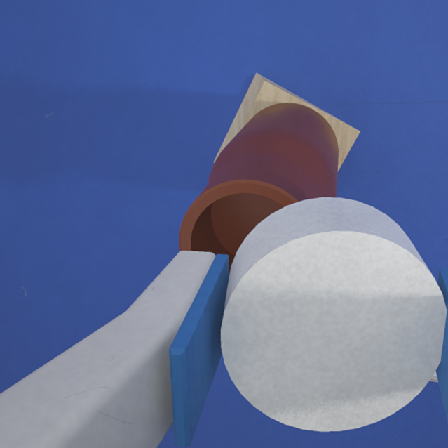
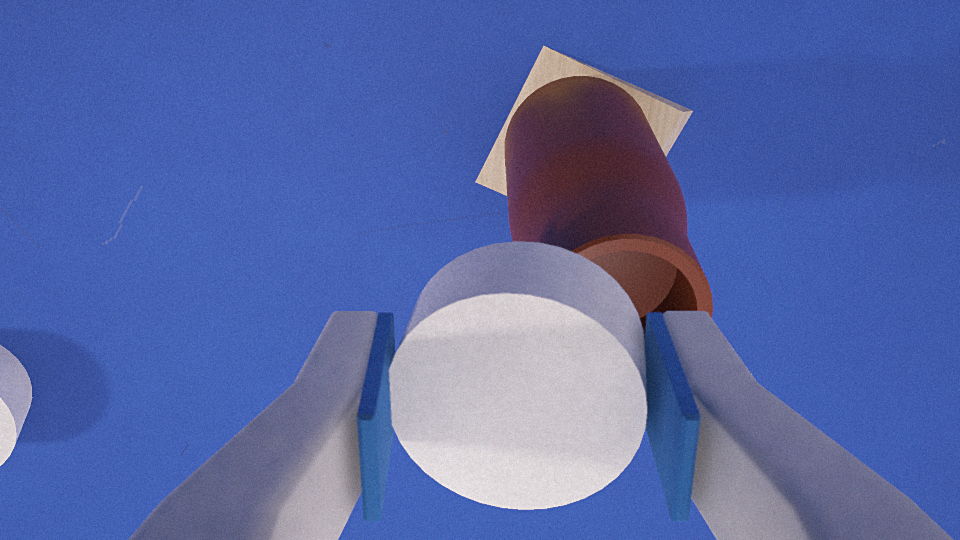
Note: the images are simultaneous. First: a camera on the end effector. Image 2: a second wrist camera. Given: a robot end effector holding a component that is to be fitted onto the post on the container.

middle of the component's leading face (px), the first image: [325, 288]
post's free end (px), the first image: [248, 248]
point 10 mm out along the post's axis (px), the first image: [237, 274]
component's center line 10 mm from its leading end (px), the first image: [332, 322]
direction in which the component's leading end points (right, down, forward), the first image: [-0.08, -0.29, 0.96]
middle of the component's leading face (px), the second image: [525, 346]
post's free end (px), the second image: [623, 317]
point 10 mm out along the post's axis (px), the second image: [633, 355]
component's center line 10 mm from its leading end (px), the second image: [517, 390]
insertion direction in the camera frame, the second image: [0.00, -0.45, 0.89]
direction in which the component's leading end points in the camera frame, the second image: [0.14, -0.46, 0.88]
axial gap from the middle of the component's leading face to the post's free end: 10.2 mm
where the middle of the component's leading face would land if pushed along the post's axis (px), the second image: [522, 308]
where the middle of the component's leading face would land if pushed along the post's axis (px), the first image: [327, 260]

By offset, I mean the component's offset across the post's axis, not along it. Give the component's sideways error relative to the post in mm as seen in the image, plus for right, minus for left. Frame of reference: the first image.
+14.3 mm

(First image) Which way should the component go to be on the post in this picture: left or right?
left

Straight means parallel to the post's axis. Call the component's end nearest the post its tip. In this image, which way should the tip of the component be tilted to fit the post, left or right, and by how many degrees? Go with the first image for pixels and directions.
Right, 8 degrees

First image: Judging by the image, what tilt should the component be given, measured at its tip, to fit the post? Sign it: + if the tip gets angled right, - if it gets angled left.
8°

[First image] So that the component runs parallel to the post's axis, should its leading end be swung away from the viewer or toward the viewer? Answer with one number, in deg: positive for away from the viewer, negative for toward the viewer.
-2

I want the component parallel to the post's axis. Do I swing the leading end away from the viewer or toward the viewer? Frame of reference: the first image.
toward
